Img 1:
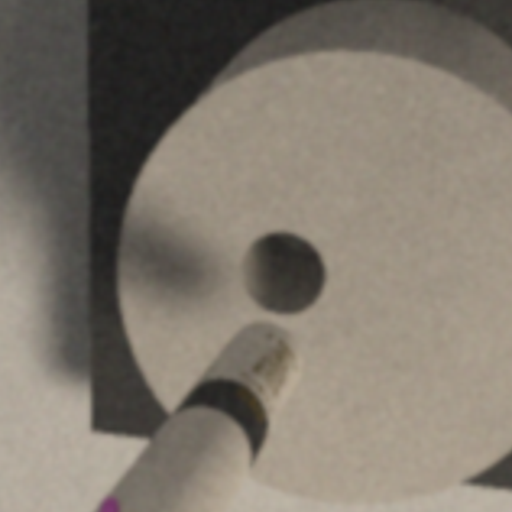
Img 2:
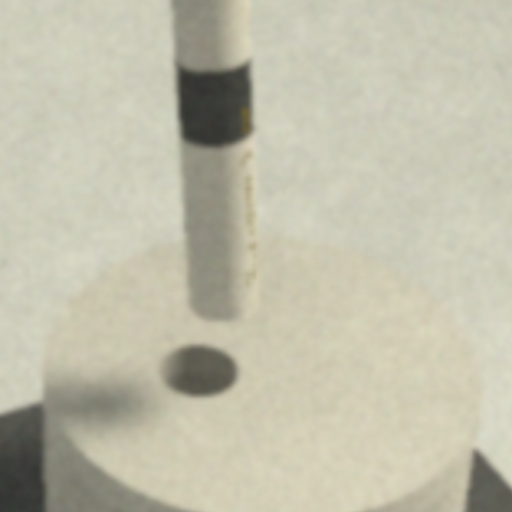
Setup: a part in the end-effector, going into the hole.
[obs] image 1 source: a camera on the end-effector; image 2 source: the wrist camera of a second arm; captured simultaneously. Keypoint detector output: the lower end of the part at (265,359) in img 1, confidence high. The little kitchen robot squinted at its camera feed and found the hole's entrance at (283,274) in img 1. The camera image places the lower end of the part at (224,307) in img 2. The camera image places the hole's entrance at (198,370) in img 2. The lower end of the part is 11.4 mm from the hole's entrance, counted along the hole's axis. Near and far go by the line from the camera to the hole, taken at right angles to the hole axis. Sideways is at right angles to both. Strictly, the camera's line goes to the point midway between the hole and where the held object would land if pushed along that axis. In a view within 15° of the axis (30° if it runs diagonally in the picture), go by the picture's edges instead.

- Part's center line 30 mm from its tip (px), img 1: (195,465)
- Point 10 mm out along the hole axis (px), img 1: (266,311)
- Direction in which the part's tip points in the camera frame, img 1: [0.15, -0.40, 0.91]
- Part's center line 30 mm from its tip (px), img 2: (211,31)
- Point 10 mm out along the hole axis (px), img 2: (201,296)
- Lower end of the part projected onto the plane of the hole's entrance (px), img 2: (220,393)
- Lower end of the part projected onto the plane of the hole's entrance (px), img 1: (284,313)
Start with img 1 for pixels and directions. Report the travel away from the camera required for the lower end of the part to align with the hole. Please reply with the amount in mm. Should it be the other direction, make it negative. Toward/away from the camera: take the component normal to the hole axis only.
-3.7
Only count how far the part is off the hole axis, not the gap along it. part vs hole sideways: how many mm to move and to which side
1.6 mm, left
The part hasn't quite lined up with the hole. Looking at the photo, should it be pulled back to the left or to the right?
It should be pulled back to the left.
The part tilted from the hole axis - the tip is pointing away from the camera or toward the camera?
Away
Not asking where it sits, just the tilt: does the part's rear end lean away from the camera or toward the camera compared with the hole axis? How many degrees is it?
Toward, 8°
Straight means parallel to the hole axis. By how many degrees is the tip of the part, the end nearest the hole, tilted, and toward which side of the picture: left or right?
3° to the right
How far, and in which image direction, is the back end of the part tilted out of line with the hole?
3° to the left
